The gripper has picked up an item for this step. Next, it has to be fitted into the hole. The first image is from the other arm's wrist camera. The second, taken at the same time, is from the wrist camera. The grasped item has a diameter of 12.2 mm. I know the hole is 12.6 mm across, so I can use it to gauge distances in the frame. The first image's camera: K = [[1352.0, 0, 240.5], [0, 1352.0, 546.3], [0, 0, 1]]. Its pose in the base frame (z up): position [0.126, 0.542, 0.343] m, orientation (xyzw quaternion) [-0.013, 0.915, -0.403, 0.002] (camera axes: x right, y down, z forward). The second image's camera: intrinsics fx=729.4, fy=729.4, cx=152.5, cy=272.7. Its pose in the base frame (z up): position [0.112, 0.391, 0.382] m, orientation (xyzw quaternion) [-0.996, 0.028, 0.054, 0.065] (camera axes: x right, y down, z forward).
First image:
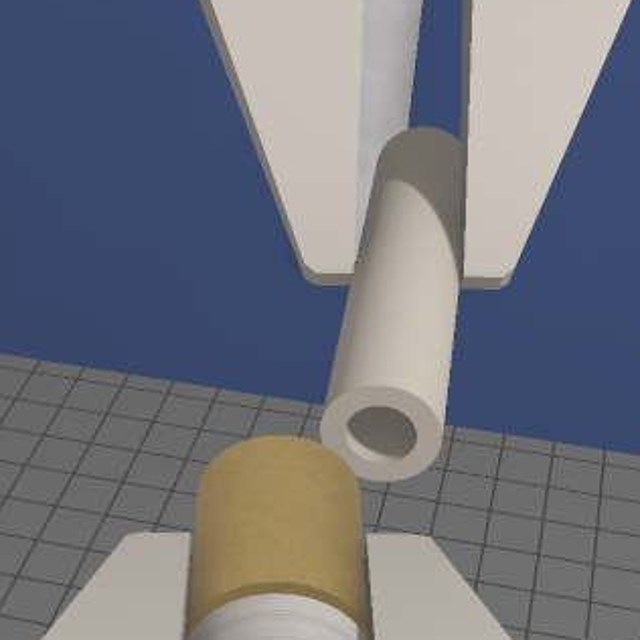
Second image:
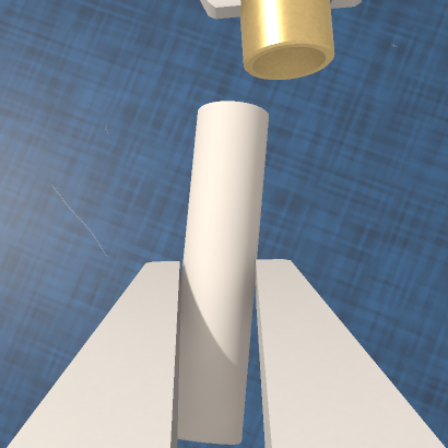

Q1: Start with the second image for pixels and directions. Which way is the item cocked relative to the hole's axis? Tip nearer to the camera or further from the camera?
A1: further
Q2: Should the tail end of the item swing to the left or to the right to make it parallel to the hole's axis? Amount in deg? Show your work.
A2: Tip at (233, 114)
50 mm back along its center line: (206, 408)
If it were straight, that would be at (252, 409)
The difference has a component of 45.6 px to the left
At about 6.16 px/mm, that's 45.6 / 6.16 = 7.4 mm
Its tail end leans asin(7.4 / 50) = 9° that way, so its tip points to the right
Final answer: right, 9°
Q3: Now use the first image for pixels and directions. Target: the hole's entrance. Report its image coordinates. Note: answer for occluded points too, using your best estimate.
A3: (278, 496)
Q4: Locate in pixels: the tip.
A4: (380, 434)
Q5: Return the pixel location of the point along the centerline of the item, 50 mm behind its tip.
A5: (420, 188)
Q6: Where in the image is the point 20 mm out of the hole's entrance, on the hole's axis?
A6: (279, 374)
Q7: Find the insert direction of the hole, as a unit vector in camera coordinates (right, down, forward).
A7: [-0.03, 0.68, -0.73]
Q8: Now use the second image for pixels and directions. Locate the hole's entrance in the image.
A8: (288, 62)
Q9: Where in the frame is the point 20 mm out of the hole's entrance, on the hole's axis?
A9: (297, 174)
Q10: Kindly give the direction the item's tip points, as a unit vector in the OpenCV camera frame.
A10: [0.10, -0.99, 0.14]
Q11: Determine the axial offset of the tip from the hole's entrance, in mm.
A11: 8.8 mm
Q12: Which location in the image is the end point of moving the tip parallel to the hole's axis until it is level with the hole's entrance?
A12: (229, 66)
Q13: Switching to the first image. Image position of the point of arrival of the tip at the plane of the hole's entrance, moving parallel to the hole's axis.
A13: (385, 491)
